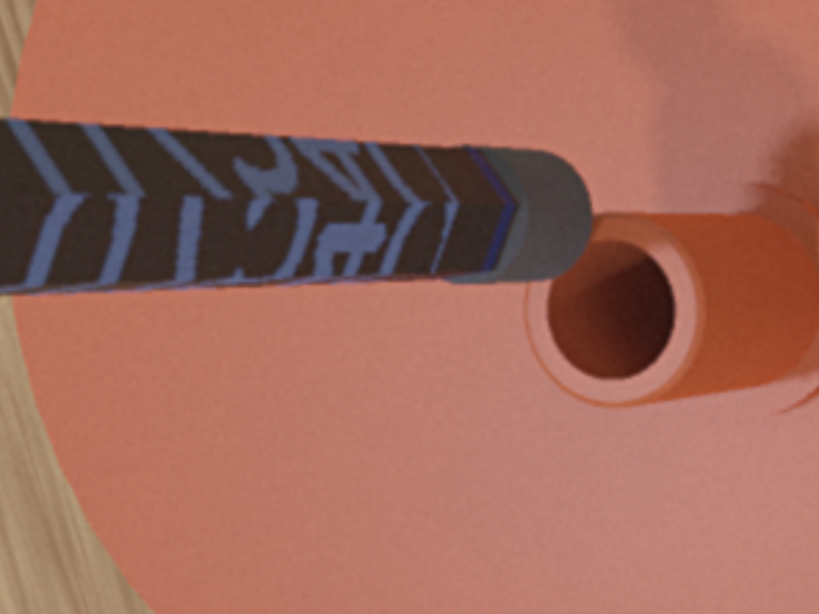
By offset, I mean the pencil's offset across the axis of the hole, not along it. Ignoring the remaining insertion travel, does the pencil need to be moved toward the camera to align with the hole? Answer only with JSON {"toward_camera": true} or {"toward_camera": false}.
{"toward_camera": true}
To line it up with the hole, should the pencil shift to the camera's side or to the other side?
the camera's side
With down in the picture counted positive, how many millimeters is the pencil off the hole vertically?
-5.8 mm
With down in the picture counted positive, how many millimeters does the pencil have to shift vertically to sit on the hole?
5.8 mm
